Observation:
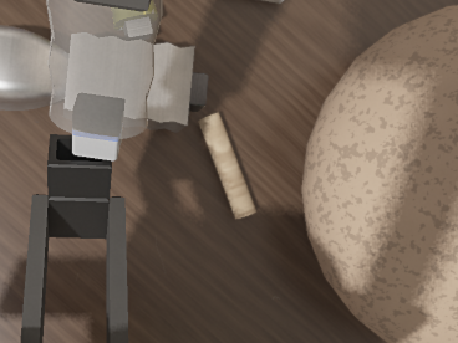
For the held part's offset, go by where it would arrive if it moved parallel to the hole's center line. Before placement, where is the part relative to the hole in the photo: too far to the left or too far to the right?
It's too far to the right.

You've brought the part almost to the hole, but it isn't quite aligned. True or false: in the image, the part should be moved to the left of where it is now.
True

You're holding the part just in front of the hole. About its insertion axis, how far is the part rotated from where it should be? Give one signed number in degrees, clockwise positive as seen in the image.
+10°
